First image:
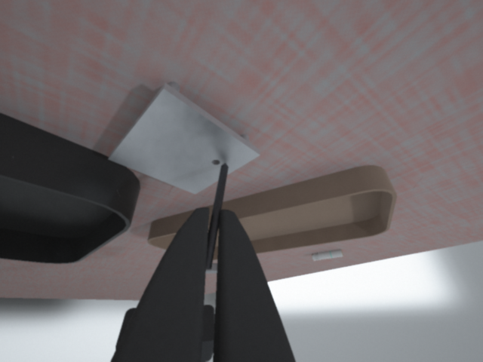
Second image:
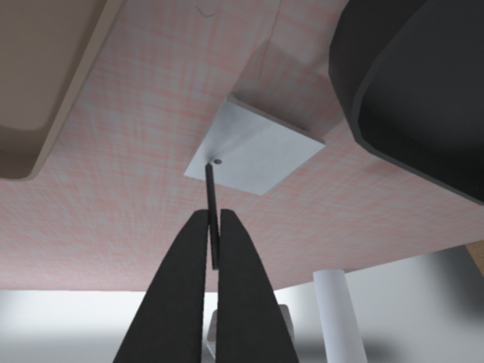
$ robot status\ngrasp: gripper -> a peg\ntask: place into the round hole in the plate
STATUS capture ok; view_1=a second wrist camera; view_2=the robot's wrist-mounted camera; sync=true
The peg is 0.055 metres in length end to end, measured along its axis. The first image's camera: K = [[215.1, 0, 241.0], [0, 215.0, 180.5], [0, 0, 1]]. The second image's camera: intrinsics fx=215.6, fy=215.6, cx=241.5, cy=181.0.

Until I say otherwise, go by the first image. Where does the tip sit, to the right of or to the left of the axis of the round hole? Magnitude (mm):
right, 5 mm
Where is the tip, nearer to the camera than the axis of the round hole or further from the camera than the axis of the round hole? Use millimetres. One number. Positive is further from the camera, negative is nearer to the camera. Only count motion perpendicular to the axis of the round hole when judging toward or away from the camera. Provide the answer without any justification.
0
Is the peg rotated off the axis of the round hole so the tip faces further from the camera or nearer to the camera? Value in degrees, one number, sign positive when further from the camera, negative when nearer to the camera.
1
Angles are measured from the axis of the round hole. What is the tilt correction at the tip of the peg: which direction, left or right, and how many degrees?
Left, 7°
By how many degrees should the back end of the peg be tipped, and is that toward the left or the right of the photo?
7°, toward the right.
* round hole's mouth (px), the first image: (215, 162)
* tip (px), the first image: (225, 163)
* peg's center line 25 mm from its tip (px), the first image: (218, 203)
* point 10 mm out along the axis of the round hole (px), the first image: (215, 177)
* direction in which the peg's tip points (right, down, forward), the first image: [0.10, -0.82, 0.56]
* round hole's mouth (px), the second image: (217, 161)
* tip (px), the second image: (208, 163)
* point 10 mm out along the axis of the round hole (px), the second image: (217, 177)
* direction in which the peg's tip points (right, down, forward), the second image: [-0.15, -0.83, 0.54]
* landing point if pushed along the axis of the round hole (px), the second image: (208, 162)
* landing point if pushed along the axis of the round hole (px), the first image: (225, 163)
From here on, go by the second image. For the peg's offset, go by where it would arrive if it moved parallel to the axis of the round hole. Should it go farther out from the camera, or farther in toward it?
Farther in toward the camera, 1 mm.
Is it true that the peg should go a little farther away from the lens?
No
